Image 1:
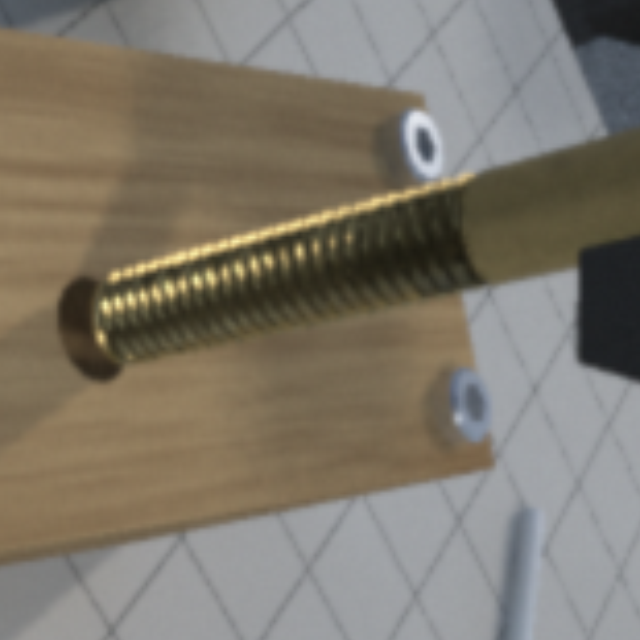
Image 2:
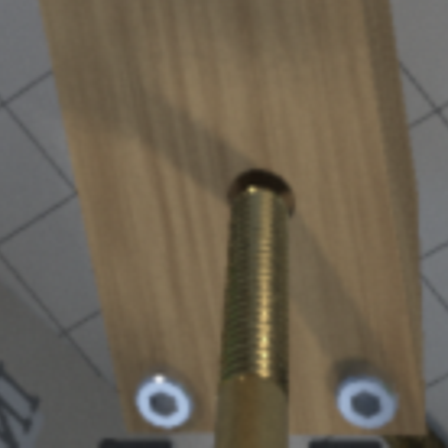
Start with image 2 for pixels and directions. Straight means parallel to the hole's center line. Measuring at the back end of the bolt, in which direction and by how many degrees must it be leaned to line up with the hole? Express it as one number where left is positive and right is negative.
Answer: +5°
